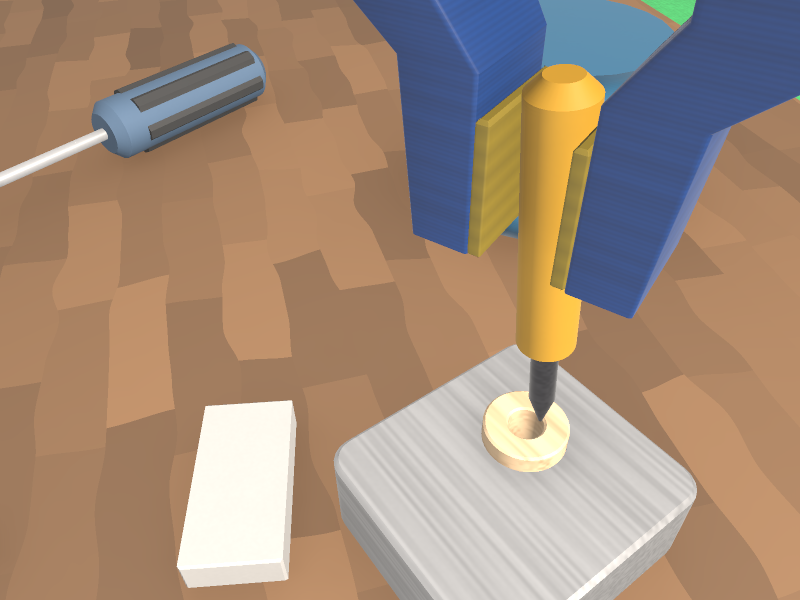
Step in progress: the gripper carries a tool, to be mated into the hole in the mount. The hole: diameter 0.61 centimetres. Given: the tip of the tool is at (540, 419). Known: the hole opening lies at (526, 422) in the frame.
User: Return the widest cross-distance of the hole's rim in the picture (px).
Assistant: 37 px

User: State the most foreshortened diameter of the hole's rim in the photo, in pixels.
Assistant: 28 px

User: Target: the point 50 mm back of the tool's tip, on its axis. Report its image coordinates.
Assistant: (558, 150)

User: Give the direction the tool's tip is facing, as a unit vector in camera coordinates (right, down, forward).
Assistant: [0.10, 0.73, 0.68]

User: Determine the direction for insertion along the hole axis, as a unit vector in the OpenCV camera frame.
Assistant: [0.02, 0.74, 0.67]

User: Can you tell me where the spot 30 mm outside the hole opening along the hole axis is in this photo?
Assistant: (549, 291)

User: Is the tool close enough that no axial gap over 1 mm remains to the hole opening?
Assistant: No

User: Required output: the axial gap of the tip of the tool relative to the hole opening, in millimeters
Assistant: 4.7 mm

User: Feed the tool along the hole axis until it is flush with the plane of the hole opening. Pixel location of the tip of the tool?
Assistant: (536, 437)

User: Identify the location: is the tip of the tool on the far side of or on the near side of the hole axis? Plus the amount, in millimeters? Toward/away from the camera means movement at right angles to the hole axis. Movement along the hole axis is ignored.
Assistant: Near side, 2.5 mm

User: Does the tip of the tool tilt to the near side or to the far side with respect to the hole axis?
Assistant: Far side

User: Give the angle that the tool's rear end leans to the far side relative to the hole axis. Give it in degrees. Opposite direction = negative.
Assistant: -2.1
